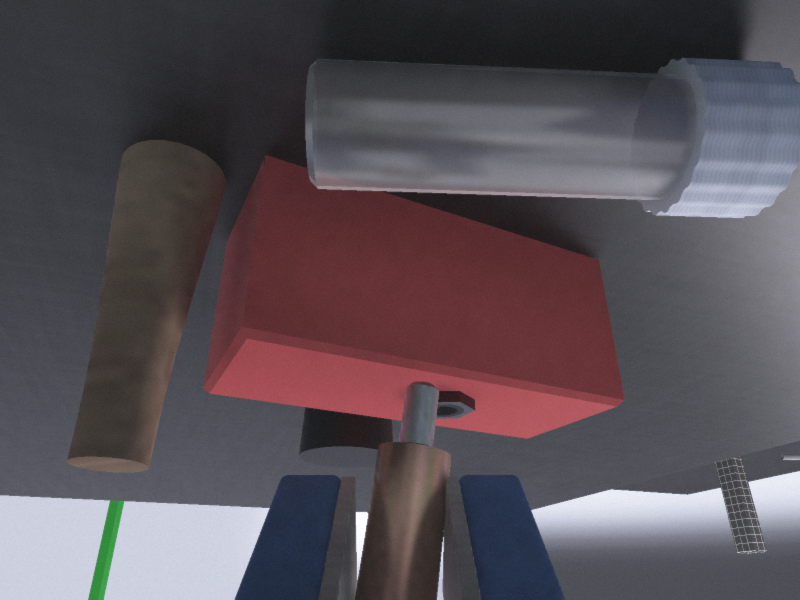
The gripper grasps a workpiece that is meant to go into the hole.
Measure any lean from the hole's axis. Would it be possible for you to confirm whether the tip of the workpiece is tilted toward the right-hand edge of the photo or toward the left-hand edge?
It is tilted toward the right-hand edge.

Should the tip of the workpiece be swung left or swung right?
It should be swung left.

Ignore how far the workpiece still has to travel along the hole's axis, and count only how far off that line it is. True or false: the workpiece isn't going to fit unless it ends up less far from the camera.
False

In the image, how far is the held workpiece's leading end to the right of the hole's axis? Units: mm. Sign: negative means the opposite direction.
-3.4

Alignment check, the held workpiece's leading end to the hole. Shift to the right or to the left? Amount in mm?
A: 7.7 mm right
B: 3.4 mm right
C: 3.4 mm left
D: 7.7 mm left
B
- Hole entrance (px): [442, 410]
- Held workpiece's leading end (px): [423, 385]
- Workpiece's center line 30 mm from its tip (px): [397, 584]
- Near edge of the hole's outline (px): [442, 406]
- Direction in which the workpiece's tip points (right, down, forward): [0.14, -0.89, 0.43]
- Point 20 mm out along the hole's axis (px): [446, 517]
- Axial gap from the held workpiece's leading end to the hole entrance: 1.7 mm
